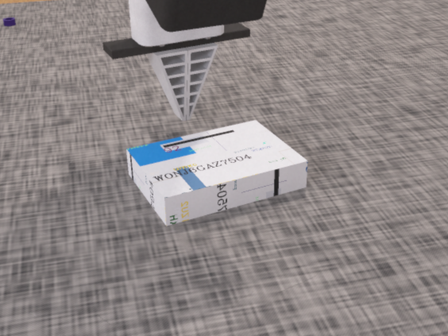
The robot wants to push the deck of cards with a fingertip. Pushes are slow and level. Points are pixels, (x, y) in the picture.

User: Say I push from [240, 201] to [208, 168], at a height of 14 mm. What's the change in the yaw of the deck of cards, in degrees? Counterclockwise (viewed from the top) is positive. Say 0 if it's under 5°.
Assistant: -8
